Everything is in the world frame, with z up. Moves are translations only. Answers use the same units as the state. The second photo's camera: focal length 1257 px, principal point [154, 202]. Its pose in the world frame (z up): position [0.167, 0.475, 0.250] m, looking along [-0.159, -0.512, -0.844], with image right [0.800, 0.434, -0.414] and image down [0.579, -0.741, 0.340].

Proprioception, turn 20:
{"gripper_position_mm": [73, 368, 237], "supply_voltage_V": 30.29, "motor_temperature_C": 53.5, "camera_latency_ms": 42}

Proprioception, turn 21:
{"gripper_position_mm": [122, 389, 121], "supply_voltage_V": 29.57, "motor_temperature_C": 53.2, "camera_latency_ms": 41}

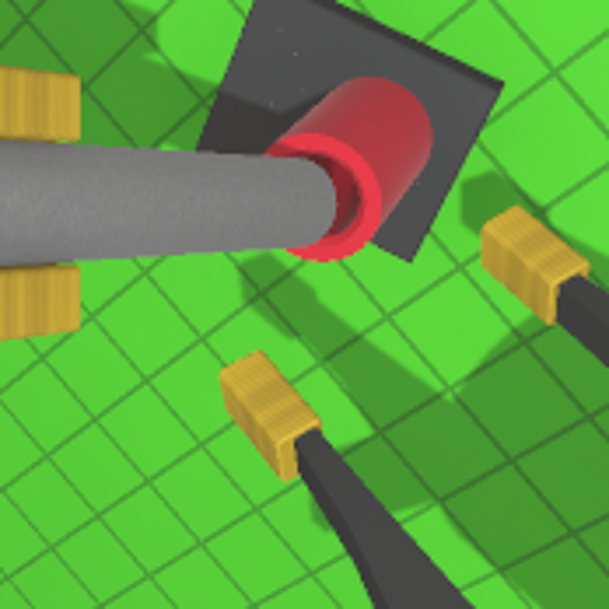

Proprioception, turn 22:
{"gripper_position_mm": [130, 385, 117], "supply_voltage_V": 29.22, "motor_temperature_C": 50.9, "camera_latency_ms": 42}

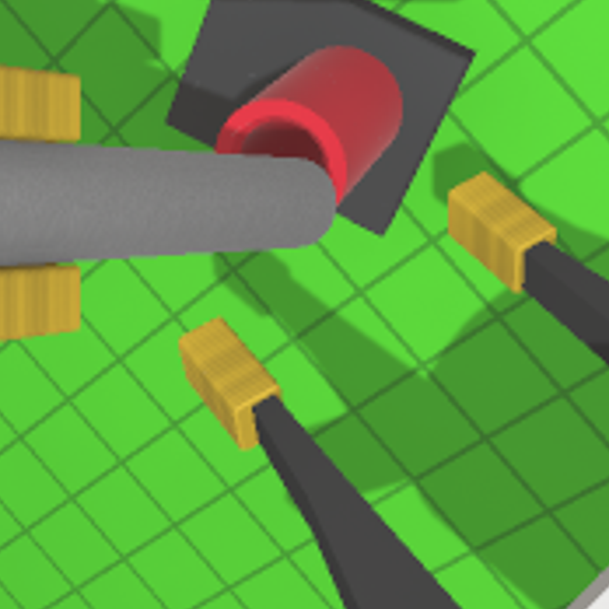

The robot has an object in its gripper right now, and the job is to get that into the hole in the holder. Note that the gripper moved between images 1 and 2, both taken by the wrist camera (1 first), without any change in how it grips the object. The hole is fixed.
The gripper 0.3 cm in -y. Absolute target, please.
[130, 382, 117]
